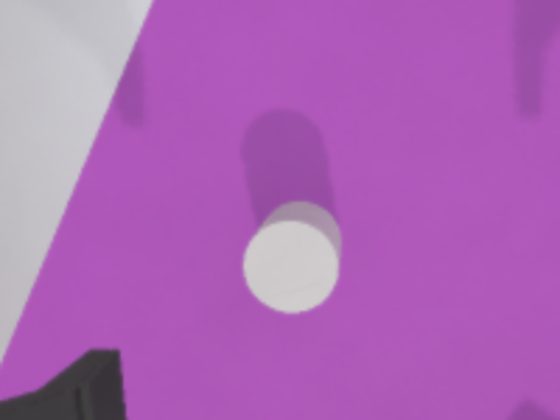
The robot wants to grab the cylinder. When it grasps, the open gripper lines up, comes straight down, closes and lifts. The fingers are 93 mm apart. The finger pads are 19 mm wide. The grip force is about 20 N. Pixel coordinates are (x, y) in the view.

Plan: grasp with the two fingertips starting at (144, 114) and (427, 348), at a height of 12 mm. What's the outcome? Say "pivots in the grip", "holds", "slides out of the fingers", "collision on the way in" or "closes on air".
holds
